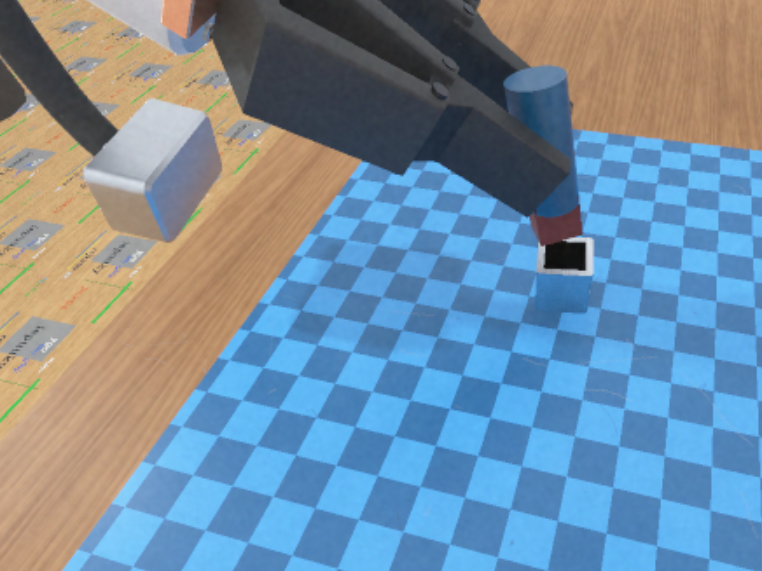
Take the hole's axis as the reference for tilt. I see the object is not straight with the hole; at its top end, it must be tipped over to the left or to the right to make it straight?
It must be tipped to the right.
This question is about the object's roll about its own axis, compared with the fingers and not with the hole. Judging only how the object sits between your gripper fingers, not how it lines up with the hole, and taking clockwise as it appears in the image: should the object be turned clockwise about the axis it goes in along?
Yes
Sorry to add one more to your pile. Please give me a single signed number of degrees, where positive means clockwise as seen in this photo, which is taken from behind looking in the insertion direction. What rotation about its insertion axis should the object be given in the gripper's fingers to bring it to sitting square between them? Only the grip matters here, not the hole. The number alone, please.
19
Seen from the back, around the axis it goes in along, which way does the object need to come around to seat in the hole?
Clockwise
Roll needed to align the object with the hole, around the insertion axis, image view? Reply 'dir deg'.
cw 18
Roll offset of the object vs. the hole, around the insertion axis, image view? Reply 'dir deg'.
ccw 18
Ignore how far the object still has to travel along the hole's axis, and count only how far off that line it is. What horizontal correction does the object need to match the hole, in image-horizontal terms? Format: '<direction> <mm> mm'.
right 5 mm
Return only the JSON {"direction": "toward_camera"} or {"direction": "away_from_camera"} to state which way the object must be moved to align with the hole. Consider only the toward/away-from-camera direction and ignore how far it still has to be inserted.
{"direction": "away_from_camera"}
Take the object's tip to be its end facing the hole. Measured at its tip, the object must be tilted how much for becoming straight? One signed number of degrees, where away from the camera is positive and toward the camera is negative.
+9°
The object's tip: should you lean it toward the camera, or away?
away
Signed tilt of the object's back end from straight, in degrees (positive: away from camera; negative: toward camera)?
+9°
